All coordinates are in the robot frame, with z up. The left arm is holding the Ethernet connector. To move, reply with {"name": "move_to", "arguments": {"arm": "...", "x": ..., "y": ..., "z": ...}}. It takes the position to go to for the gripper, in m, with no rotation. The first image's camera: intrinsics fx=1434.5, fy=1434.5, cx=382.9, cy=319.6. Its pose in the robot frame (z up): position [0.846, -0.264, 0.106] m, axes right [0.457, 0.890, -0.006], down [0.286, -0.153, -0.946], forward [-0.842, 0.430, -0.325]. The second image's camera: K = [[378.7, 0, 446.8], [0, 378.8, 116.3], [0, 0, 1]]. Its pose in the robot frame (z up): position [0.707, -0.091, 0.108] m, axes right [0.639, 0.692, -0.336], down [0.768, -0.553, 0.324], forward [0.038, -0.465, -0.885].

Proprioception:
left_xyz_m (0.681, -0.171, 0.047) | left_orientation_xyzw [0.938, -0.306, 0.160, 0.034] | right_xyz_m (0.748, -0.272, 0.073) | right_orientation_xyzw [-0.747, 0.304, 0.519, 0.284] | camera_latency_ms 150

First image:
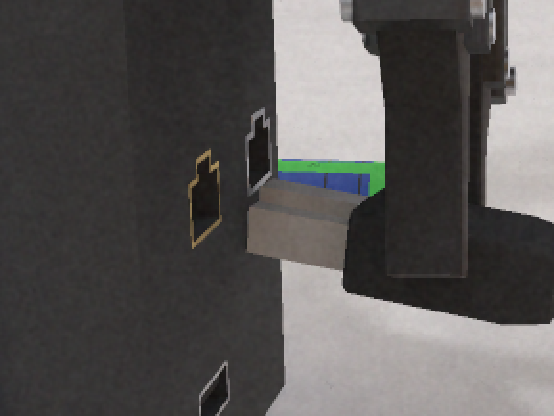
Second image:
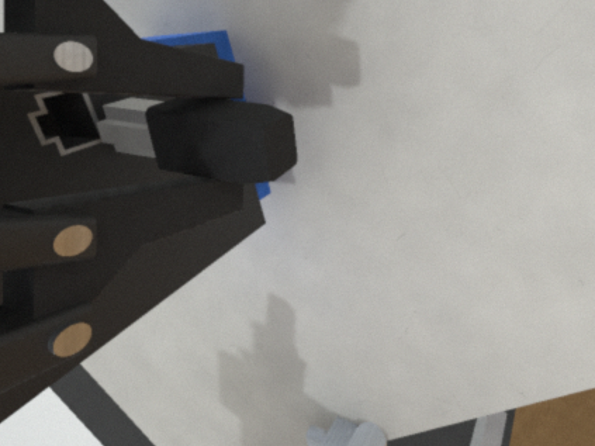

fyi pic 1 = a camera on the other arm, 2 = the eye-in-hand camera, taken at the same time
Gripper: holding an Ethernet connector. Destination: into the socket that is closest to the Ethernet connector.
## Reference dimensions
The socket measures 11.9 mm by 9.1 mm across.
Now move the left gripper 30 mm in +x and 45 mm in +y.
{"name": "move_to", "arguments": {"arm": "left", "x": 0.711, "y": -0.126, "z": 0.047}}
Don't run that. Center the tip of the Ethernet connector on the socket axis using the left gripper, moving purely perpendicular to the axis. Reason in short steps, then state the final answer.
Now at (0.681, -0.171, 0.047)
Move by (-0.003, 0.002, 0.008)
x: 0.681 - 0.003 = 0.678
y: -0.171 + 0.002 = -0.169
z: 0.047 + 0.008 = 0.055
=> {"name": "move_to", "arguments": {"arm": "left", "x": 0.678, "y": -0.169, "z": 0.055}}
